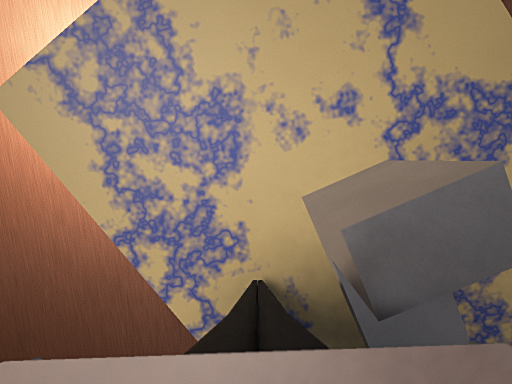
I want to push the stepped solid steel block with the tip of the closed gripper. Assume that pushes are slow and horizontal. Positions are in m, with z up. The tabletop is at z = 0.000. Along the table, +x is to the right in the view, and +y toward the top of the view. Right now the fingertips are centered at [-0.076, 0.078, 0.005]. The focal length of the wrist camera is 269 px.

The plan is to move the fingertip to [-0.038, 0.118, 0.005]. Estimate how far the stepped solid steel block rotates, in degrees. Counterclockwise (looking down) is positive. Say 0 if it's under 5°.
-36

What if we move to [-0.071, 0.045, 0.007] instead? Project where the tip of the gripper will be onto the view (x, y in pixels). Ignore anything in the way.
[266, 348]
